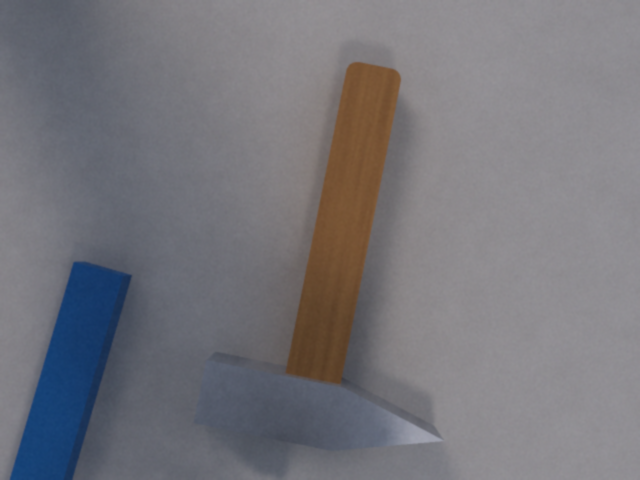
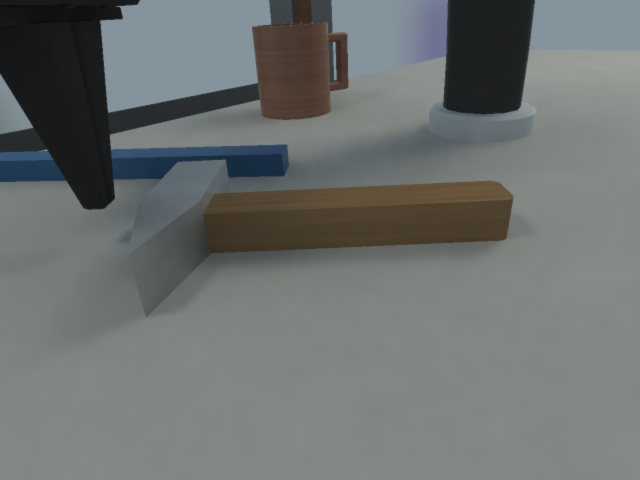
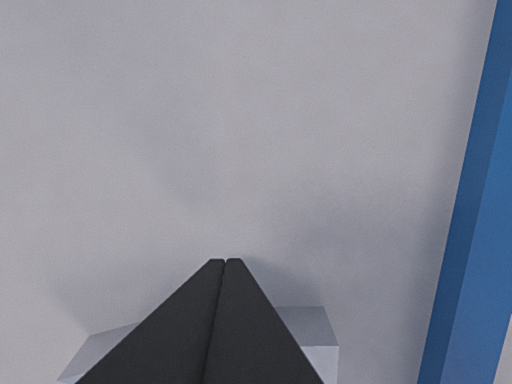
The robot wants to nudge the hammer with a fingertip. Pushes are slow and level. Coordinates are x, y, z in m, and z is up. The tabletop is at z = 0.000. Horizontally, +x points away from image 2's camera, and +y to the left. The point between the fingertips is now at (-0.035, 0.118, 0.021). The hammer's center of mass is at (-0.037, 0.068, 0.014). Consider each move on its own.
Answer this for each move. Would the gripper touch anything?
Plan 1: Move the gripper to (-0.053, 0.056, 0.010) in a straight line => Yes.
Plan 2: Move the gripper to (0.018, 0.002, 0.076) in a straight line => No.
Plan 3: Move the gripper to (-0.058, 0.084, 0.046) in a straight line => No.
